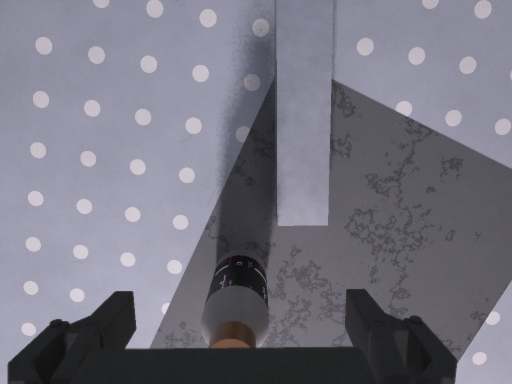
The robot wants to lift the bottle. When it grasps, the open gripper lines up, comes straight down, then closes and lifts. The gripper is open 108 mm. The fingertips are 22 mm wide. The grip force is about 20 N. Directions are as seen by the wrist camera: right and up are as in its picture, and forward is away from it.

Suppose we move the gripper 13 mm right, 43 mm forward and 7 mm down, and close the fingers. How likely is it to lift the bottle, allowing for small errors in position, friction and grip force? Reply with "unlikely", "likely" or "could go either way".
unlikely

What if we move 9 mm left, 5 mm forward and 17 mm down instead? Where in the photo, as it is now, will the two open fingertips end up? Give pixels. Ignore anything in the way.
(120, 340) and (325, 338)

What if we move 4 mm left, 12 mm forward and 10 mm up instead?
(135, 284) and (333, 282)

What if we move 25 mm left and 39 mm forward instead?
(116, 289) and (289, 287)

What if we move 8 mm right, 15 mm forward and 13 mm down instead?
(158, 324) and (353, 322)

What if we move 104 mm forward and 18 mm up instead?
(178, 245) and (312, 244)

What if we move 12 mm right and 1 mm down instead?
(158, 313) and (368, 311)
